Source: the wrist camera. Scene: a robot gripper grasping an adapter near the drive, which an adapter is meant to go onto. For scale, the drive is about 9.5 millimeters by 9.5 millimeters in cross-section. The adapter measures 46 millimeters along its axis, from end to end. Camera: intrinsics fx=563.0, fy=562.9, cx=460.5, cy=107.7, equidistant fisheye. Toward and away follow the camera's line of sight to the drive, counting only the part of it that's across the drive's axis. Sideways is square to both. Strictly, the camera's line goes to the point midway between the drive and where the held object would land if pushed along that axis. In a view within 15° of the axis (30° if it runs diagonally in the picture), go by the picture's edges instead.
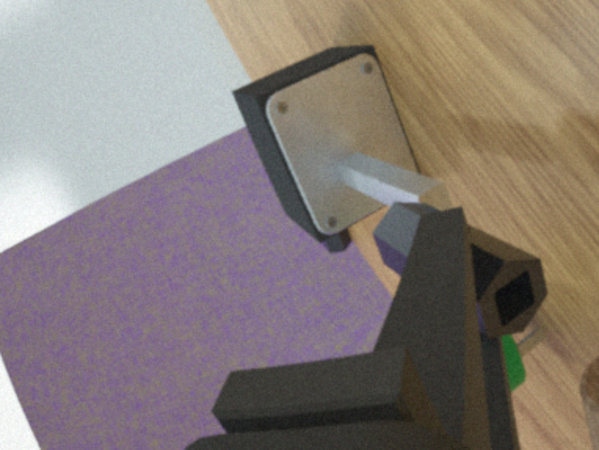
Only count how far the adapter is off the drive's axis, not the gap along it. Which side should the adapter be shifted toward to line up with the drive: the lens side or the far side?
the far side
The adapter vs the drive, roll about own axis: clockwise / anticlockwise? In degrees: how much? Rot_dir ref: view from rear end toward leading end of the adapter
2° clockwise
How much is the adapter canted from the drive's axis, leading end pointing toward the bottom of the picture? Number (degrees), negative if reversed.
-2
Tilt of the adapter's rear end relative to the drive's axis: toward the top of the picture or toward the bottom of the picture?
Down
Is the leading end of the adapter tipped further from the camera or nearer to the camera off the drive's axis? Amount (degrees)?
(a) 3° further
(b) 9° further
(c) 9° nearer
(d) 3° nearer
d
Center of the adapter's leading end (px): [404, 232]
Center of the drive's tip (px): [436, 203]
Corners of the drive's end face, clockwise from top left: [417, 197], [444, 181], [454, 209], [428, 226]
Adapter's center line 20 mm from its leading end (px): [445, 258]
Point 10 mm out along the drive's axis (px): [455, 211]
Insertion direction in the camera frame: [-0.56, -0.08, 0.82]
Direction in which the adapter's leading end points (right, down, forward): [-0.59, -0.14, 0.80]
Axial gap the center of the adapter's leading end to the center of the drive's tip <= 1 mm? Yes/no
Yes
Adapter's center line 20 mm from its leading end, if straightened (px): [443, 254]
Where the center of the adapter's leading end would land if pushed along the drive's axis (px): [402, 232]
